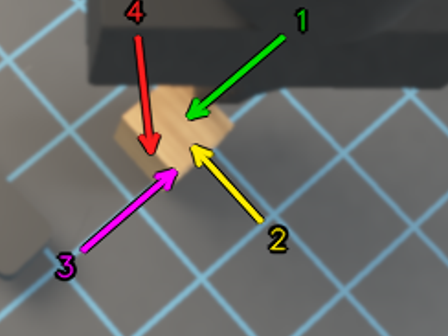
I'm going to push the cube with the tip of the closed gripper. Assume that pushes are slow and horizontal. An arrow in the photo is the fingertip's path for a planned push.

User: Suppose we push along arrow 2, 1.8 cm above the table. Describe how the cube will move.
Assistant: It slides along with almost no turn.
